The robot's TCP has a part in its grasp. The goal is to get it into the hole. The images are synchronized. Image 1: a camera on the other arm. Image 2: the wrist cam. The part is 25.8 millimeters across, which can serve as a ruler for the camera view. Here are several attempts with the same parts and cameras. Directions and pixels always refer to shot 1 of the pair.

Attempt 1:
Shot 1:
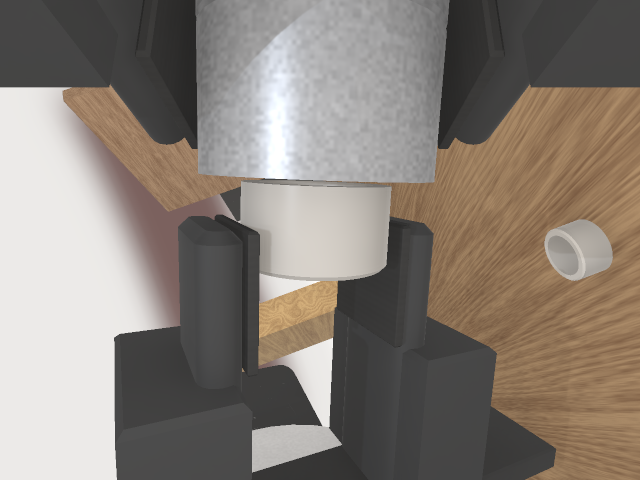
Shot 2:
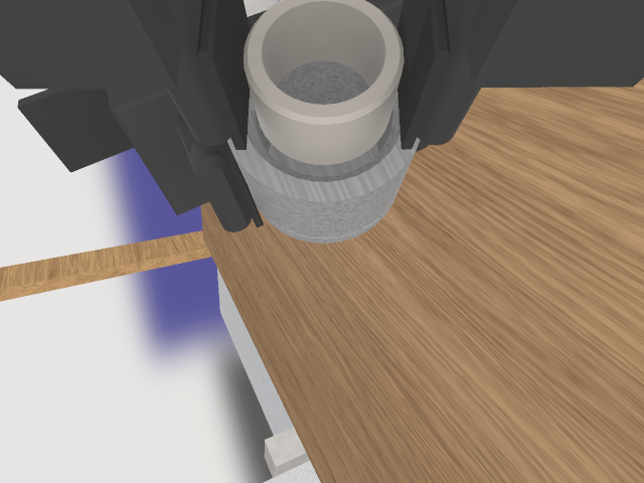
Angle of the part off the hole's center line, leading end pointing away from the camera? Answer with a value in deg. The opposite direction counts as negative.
0.0

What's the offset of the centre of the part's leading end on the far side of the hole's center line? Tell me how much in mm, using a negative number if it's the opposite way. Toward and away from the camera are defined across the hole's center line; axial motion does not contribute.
0.0

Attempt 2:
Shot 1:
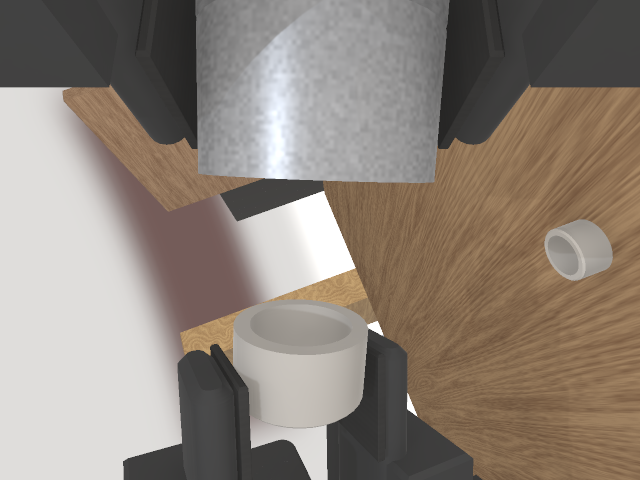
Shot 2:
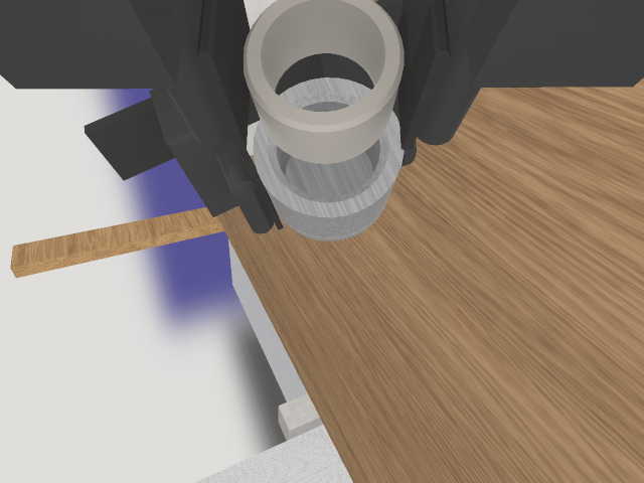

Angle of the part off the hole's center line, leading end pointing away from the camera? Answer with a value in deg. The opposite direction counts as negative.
-2.0

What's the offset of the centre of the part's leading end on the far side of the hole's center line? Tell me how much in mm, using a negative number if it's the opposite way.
3.7

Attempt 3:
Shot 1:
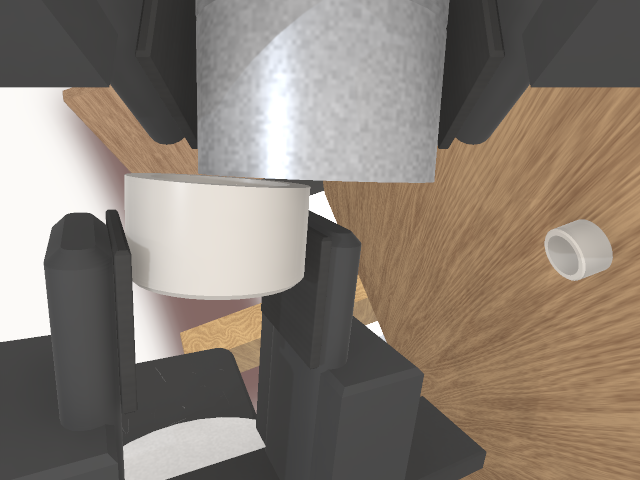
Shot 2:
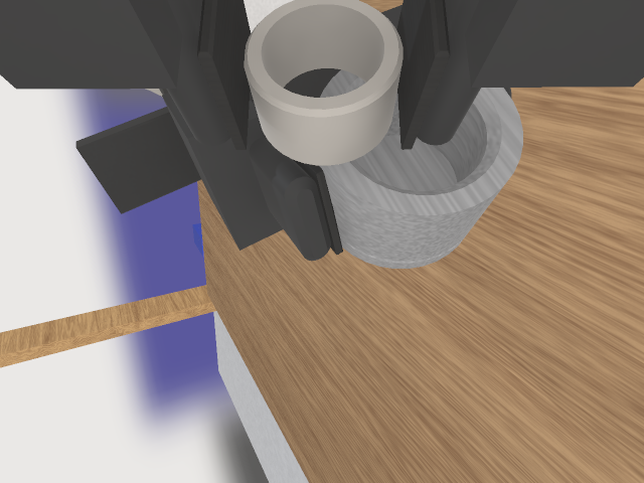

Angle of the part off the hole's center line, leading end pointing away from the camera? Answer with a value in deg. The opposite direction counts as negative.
-0.5

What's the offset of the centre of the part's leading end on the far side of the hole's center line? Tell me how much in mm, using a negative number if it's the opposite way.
-9.7
